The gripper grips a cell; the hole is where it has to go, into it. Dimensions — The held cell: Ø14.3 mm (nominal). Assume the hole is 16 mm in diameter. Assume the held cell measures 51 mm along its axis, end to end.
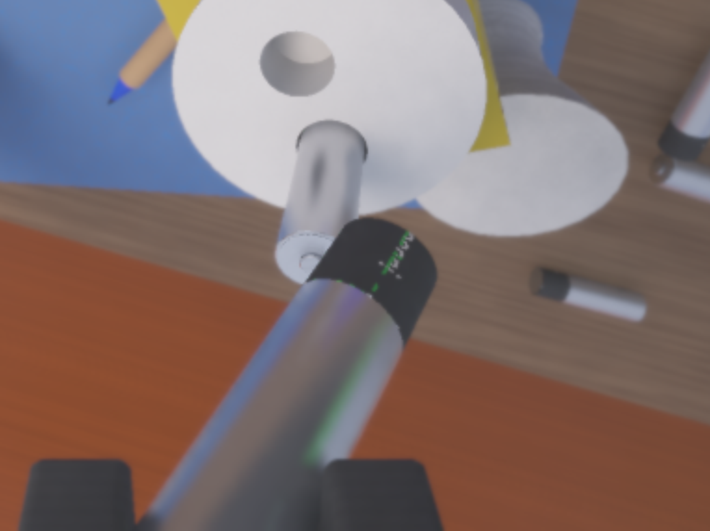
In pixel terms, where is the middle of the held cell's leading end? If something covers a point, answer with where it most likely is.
x=386, y=257
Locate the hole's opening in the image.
x=296, y=65
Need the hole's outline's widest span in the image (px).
76 px
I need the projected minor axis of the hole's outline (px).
65 px
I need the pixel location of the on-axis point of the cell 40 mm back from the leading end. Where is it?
x=235, y=512
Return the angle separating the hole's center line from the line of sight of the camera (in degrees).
30°
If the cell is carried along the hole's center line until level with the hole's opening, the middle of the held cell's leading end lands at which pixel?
x=392, y=74
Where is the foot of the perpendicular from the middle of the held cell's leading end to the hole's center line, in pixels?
x=249, y=234
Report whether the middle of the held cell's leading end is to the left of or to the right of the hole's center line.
right
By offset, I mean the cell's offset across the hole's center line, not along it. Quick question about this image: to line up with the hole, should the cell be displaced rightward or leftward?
It should be displaced leftward.
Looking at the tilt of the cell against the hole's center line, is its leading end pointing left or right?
right
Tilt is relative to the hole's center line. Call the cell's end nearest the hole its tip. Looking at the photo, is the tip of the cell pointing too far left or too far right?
It's pointing too far right.
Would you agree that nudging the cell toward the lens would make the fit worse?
Yes
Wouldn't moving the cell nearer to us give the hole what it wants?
No
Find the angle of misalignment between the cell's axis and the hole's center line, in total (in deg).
20°
